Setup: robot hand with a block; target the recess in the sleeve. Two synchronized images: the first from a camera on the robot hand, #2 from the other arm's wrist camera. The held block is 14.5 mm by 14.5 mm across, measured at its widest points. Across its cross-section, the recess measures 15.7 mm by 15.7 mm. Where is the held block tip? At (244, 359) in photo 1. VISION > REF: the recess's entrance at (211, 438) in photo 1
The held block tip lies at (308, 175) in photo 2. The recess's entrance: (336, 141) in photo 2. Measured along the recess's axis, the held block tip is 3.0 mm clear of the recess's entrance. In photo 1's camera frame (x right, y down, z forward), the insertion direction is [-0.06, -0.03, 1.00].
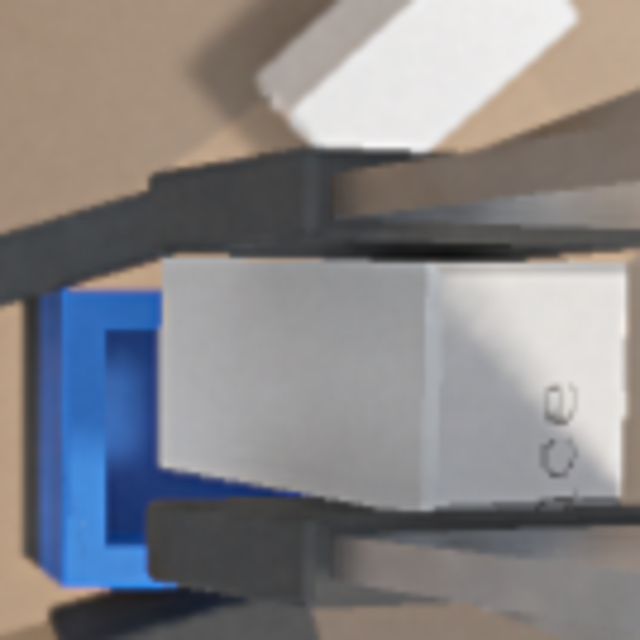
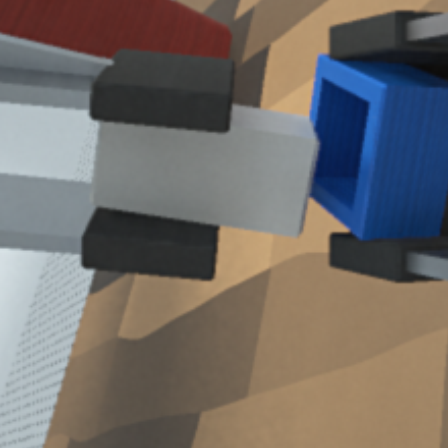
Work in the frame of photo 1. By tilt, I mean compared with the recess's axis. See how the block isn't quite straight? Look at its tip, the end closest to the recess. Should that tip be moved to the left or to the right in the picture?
Right
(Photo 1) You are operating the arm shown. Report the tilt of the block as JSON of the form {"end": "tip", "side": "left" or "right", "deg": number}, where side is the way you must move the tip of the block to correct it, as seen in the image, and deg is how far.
{"end": "tip", "side": "right", "deg": 20}
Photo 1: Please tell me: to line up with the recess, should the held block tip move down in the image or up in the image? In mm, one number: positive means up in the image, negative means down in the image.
-5.7
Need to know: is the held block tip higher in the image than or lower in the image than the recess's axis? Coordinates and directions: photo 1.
higher
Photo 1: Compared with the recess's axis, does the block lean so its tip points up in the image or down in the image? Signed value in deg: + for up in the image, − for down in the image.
2
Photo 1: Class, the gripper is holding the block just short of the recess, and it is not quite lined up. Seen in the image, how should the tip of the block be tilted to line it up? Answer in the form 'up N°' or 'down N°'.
down 2°
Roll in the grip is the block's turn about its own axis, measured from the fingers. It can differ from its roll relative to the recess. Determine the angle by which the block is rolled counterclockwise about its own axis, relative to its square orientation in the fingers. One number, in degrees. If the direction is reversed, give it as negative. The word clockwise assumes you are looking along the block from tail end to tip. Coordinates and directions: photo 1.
1
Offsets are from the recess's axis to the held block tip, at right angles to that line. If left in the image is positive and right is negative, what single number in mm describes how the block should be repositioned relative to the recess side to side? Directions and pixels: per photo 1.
+1.7 mm
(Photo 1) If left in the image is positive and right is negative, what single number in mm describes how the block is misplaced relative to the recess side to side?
-1.7 mm
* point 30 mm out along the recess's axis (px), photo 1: (319, 463)
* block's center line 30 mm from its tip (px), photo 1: (527, 387)
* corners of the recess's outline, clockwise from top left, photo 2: (322, 77), (370, 102), (352, 211), (307, 176)
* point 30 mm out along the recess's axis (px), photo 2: (134, 136)
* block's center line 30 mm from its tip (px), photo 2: (105, 143)
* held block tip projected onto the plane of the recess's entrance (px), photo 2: (326, 175)
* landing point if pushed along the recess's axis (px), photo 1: (235, 359)
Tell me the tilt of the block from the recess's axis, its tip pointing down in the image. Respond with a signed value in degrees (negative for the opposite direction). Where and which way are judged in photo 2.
8
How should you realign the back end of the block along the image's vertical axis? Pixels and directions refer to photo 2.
Tilt it down
